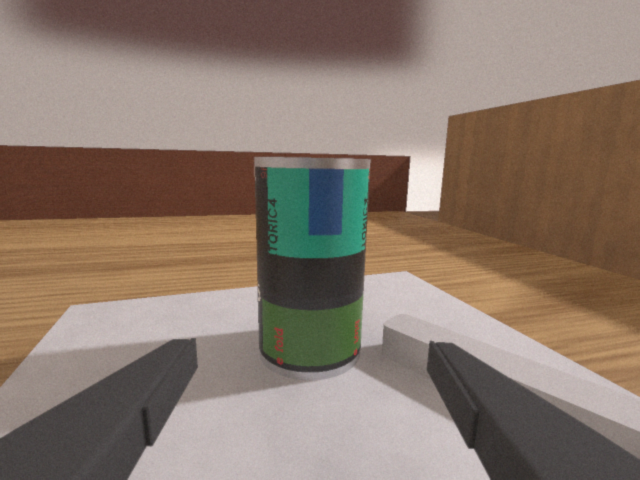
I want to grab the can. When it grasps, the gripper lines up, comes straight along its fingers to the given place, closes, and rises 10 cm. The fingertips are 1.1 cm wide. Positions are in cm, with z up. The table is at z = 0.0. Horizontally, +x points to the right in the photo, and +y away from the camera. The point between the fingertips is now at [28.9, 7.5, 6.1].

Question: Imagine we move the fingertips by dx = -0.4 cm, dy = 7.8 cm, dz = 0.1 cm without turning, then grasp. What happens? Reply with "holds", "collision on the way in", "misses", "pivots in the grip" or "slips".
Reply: slips

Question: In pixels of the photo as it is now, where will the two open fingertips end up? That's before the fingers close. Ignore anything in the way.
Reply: [240, 271] and [375, 273]

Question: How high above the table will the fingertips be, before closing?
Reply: 6.2 cm

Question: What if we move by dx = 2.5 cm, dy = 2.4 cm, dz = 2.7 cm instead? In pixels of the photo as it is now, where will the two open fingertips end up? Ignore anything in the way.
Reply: [283, 252] and [481, 255]

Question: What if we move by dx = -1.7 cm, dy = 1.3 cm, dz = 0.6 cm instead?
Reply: [161, 315] and [370, 318]
